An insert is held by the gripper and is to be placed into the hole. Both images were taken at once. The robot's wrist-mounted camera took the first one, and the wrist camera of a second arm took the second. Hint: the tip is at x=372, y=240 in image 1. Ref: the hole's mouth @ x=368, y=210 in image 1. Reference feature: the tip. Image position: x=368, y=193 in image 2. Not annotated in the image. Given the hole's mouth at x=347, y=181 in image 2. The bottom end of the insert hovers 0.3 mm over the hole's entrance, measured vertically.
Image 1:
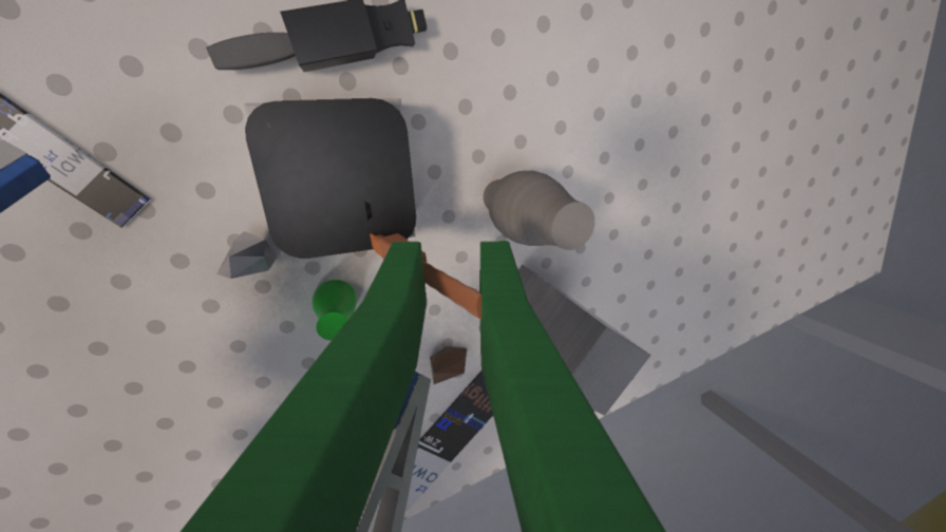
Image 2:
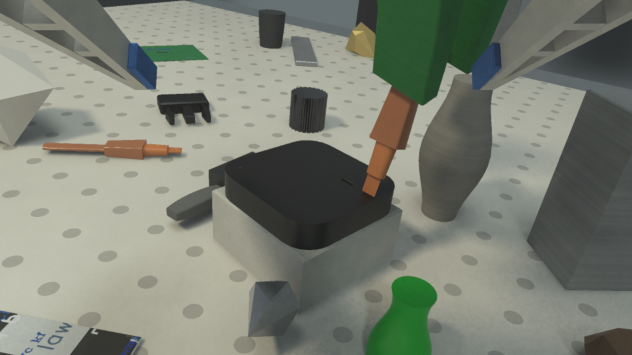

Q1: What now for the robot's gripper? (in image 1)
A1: Swing the insert's tail end 16° left, pivoting on its tip. Turn it 3° clockwise, as seen from its tail end. Shift the insert 11 mm up in the image. Then push it straight in.
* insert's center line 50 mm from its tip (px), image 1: x=437, y=279
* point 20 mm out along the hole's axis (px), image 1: x=372, y=222
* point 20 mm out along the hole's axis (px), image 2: x=354, y=132
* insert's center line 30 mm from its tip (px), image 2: x=397, y=114
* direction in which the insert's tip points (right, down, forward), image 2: [-0.29, 0.91, 0.29]
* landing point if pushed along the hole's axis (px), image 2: x=368, y=194
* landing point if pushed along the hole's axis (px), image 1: x=372, y=239
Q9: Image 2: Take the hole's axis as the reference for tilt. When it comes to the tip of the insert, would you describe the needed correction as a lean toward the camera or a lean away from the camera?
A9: Away
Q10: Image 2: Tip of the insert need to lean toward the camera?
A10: No
